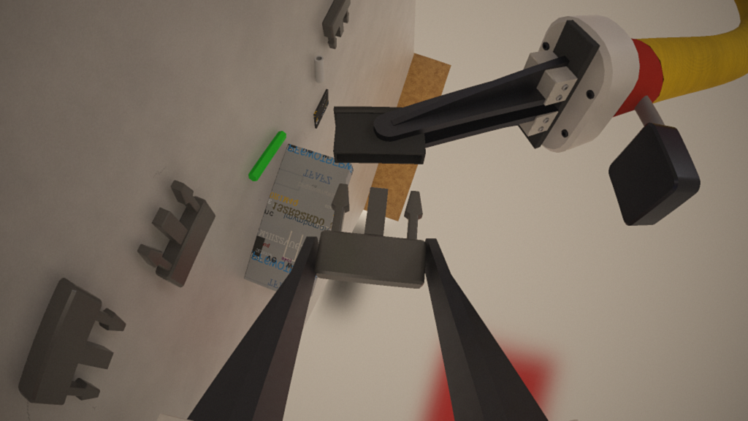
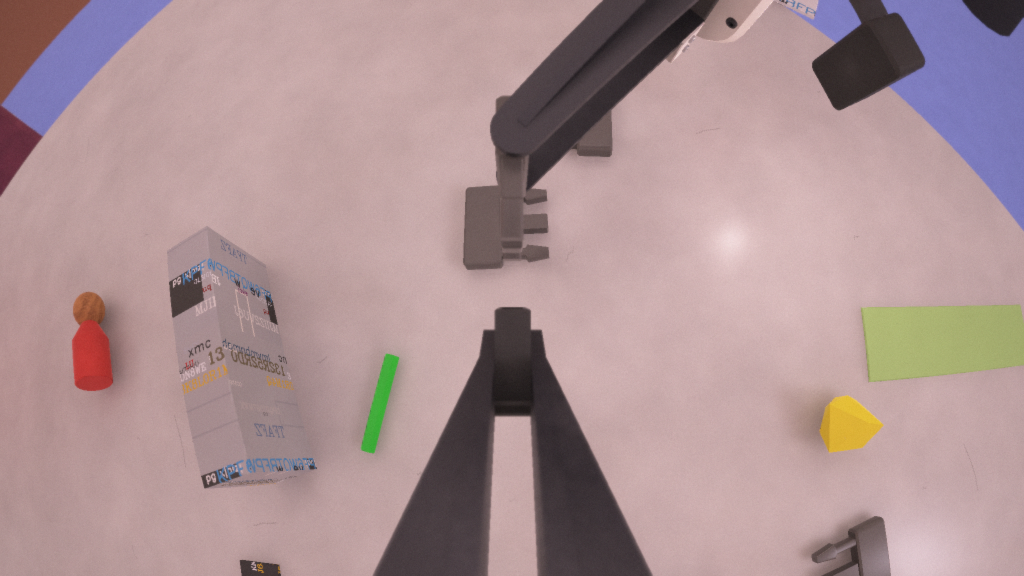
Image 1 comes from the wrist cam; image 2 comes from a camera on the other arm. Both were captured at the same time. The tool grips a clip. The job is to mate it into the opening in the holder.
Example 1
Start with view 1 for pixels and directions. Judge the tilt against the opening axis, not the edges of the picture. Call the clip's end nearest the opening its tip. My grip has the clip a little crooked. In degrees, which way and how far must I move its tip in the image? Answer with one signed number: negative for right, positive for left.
5°
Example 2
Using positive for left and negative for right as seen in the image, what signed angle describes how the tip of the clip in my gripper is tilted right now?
-5°
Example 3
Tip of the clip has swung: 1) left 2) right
2
